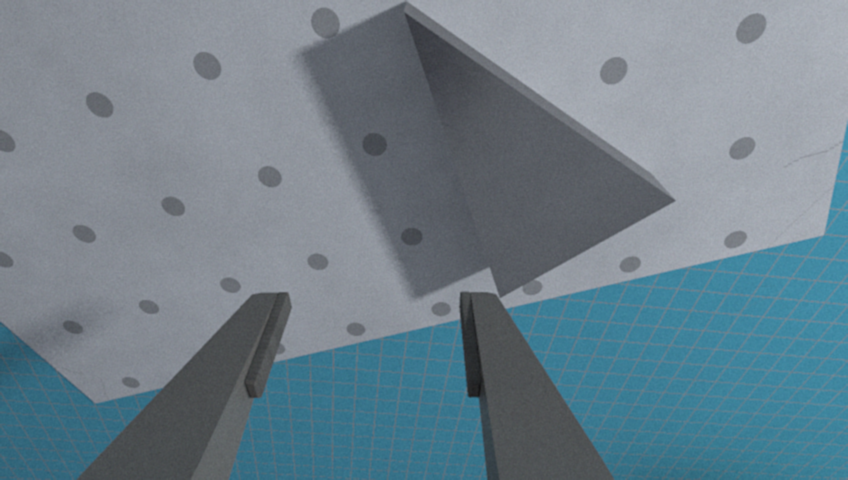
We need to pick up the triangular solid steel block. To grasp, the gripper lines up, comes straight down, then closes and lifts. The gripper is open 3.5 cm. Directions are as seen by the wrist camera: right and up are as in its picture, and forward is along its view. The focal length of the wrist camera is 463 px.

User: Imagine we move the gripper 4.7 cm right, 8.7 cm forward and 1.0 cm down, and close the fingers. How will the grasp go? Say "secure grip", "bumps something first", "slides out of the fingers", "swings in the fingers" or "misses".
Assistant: misses
